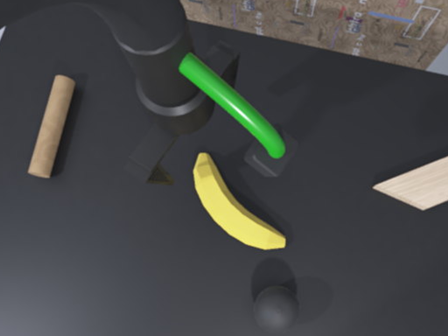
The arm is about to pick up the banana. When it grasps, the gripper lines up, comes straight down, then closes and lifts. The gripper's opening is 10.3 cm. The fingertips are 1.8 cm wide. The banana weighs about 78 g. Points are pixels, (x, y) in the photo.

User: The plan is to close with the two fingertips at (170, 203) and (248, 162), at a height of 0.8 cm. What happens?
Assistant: It's held firmly, and lifts cleanly.
